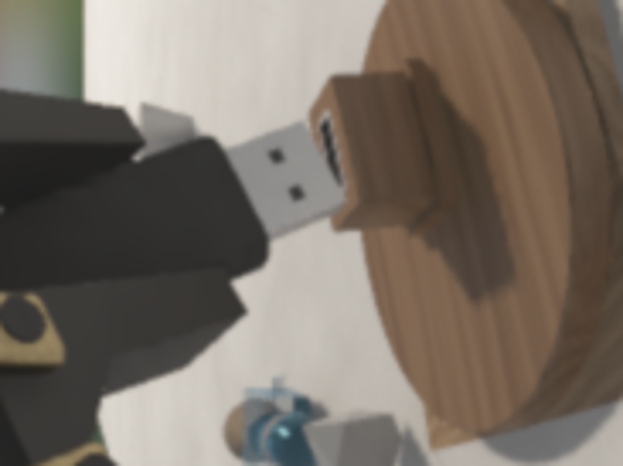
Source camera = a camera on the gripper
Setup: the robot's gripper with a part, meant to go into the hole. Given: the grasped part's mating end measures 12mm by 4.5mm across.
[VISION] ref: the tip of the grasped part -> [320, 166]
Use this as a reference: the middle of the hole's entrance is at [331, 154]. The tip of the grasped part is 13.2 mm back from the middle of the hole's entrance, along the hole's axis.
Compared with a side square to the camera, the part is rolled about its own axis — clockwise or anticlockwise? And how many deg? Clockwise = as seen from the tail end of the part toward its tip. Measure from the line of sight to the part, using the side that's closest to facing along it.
16 deg anticlockwise
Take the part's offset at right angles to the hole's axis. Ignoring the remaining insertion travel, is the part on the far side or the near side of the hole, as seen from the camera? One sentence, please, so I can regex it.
It is on the near side.
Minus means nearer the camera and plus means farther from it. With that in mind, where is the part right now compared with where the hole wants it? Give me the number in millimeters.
-32 mm
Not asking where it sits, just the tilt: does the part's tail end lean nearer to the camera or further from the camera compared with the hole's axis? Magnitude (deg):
7 deg nearer
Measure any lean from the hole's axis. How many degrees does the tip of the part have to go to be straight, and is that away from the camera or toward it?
7°, toward the camera
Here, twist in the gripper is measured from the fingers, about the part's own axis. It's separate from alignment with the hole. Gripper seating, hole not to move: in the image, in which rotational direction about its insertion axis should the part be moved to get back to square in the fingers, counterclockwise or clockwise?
Counterclockwise
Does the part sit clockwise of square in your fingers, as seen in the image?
Yes
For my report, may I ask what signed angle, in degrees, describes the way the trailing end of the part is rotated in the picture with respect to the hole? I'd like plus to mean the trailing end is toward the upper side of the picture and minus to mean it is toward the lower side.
-15°
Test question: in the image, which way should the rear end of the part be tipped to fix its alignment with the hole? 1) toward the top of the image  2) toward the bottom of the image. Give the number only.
1
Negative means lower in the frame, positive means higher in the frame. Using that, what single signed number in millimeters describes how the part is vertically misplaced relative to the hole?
-2 mm
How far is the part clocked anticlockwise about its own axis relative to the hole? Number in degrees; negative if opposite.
2
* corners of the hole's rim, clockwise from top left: [328, 113], [344, 185], [334, 196], [319, 126]
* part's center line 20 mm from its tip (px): [179, 222]
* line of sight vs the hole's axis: 70 deg
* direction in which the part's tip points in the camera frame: [0.92, -0.35, 0.17]
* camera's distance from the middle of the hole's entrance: 15.2 cm
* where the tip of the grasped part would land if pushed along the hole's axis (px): [414, 158]
